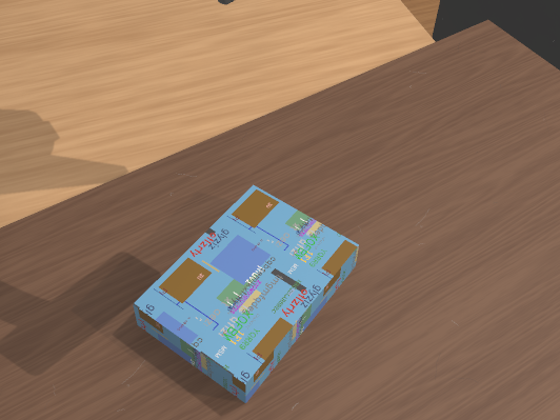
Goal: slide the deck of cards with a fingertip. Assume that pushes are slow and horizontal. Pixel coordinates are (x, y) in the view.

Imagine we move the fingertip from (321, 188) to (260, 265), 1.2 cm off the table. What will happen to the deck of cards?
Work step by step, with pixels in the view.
In the view, it goes mostly down.
The center of mass is at (249, 284).
The push's line passes through the center of mass.
Pushing down, through the center of mass, slides it with almost no turn.
Answer: It slides along with almost no turn.
